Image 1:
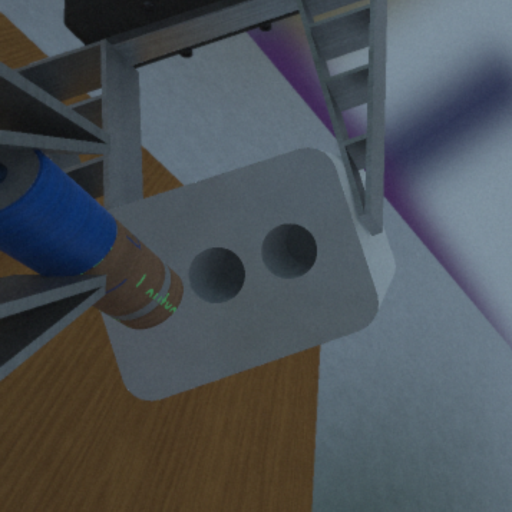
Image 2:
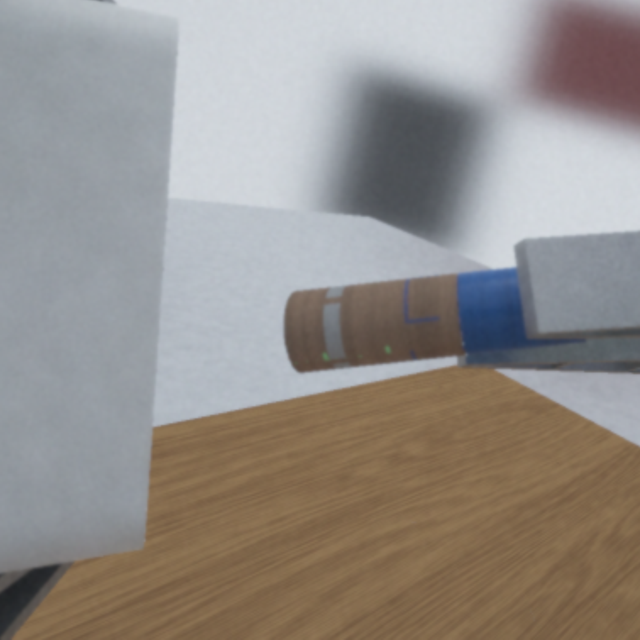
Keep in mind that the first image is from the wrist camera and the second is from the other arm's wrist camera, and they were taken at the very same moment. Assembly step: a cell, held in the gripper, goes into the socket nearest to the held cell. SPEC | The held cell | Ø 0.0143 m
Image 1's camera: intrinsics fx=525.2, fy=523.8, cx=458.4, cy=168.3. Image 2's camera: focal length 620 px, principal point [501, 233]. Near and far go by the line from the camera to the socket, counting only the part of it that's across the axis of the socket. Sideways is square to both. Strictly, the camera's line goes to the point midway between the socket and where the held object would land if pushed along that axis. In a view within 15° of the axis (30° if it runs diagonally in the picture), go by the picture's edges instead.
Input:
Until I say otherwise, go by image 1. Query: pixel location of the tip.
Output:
[151, 298]
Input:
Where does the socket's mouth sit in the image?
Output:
[216, 275]
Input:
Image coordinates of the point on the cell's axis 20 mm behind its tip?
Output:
[102, 262]
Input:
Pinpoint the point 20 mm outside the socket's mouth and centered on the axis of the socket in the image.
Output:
[180, 290]
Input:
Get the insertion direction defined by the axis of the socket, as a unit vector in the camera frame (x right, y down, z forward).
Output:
[-0.05, 0.03, 1.00]
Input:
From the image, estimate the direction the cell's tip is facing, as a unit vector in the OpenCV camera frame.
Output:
[-0.02, 0.56, 0.83]
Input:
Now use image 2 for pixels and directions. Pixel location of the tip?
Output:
[297, 331]
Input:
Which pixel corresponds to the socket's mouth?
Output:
[156, 297]
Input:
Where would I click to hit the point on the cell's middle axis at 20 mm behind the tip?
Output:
[410, 319]
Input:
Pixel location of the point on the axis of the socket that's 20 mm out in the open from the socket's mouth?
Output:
[287, 298]
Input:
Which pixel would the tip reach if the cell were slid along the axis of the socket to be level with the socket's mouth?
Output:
[154, 334]
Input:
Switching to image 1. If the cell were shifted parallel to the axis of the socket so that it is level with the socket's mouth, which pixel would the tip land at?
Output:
[194, 280]
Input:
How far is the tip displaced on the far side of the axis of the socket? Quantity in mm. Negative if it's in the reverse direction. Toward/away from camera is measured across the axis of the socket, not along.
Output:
5.8
